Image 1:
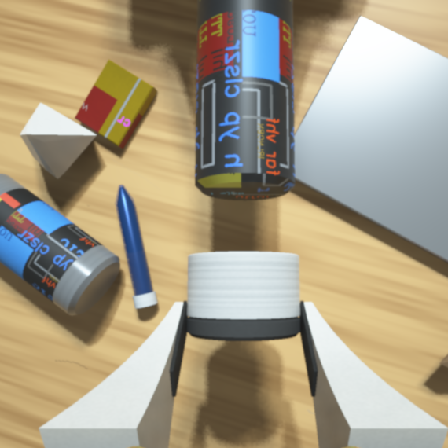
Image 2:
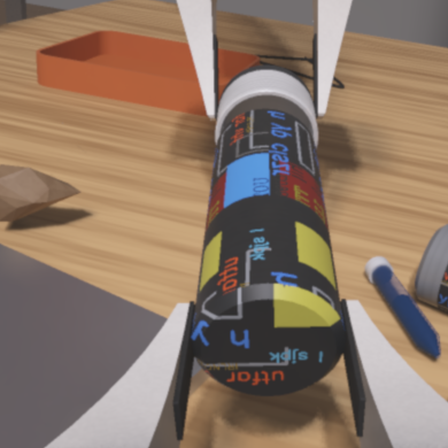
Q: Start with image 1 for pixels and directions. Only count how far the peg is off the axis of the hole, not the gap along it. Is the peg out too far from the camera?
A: No
